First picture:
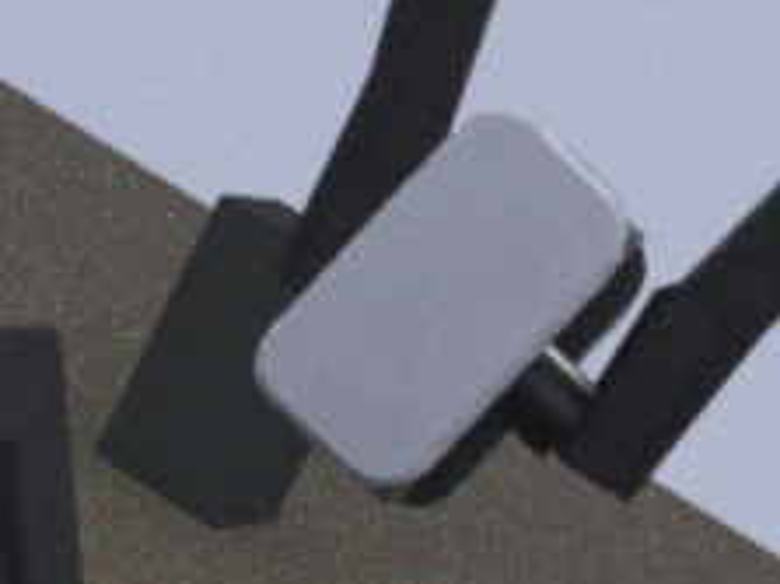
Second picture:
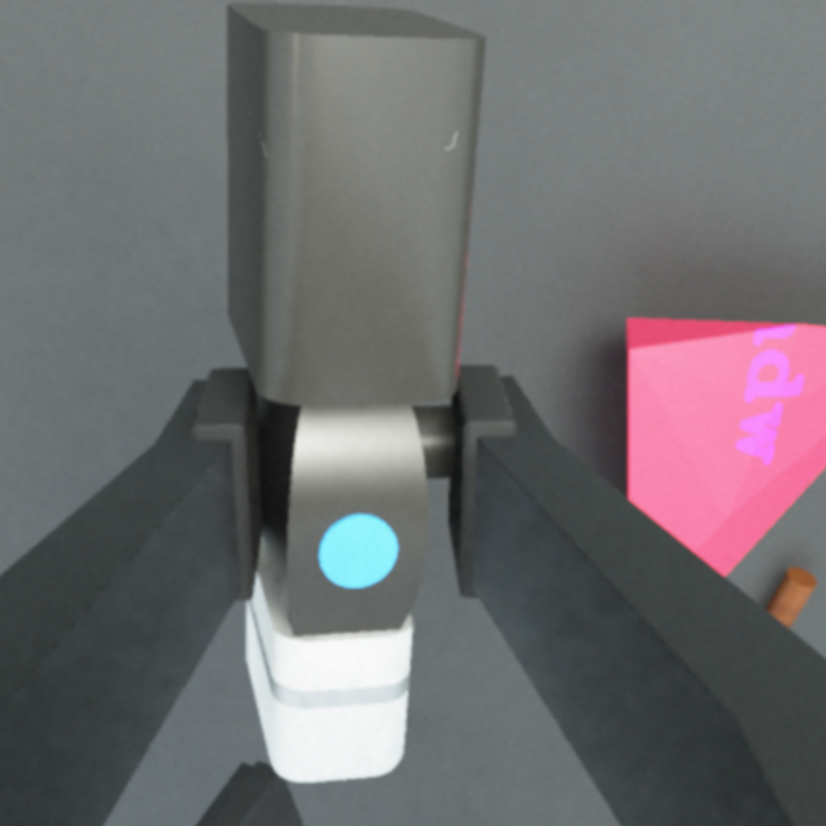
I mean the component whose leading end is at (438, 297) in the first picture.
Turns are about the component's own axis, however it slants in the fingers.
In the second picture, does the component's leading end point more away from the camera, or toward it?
Away
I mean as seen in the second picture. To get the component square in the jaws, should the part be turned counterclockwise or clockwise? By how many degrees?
Clockwise, 11 degrees
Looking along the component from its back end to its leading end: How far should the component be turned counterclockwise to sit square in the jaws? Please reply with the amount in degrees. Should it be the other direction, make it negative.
-11
